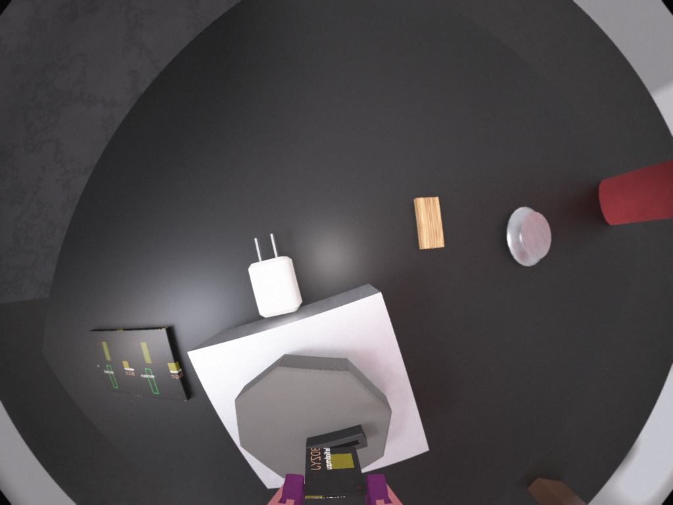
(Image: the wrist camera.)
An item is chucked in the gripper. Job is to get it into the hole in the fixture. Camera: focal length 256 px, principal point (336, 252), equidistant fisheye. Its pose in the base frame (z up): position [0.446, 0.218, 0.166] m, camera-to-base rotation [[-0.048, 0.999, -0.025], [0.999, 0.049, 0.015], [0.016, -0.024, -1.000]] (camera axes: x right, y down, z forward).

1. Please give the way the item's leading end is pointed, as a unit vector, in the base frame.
[0.03, -0.06, -1.00]
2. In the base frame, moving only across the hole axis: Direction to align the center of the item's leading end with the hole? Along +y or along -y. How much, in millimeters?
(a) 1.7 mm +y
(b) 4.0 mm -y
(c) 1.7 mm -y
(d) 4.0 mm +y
d
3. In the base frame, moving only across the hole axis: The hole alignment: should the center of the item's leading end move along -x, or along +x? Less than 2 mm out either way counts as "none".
+x
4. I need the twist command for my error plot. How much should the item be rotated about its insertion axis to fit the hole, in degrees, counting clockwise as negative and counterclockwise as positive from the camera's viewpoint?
19.5°
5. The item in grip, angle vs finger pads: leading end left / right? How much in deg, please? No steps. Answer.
left, 4.3°
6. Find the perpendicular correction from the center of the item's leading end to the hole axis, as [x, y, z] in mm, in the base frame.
[15.5, 4.0, 0.0]
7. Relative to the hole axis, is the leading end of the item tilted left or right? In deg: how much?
left, 3.6°
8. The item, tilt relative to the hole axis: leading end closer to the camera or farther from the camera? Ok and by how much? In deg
farther, 1.6°
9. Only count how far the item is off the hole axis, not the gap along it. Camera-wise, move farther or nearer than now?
Farther
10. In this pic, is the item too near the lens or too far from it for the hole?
Too near
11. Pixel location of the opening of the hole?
(336, 448)
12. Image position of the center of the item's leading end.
(330, 449)
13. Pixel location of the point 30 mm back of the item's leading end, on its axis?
(335, 492)
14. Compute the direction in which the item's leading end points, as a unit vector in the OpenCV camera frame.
[-0.08, 0.05, 1.00]
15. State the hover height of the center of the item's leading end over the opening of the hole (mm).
18.1 mm
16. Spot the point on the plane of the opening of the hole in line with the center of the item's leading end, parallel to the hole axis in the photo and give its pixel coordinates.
(330, 428)
